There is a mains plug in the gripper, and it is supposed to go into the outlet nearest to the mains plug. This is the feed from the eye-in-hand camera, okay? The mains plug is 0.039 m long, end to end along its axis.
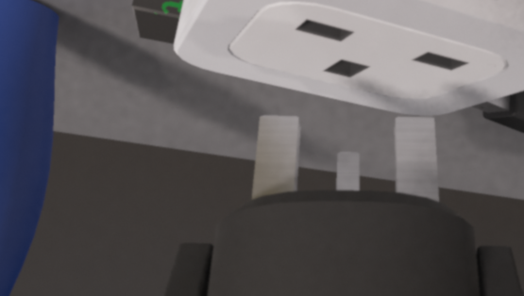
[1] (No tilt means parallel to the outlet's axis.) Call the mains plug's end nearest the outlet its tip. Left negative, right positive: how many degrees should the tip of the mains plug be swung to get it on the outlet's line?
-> 6°
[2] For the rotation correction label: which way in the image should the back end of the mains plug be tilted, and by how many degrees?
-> Left, 6°
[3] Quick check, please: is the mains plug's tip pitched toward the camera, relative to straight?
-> No
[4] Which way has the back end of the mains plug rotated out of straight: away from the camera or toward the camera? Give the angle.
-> Toward the camera, 13°
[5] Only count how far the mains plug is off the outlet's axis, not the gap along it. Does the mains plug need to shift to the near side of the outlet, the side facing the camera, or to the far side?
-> near
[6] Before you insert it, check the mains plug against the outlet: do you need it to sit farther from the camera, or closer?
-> Closer
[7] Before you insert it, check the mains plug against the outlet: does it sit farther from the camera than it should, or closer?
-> Farther
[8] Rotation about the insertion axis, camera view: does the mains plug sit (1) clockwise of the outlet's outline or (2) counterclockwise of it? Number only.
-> 2
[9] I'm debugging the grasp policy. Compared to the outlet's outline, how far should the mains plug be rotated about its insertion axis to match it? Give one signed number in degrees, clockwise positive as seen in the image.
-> 25°
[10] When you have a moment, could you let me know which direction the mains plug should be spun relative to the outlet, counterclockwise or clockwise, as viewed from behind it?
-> Clockwise
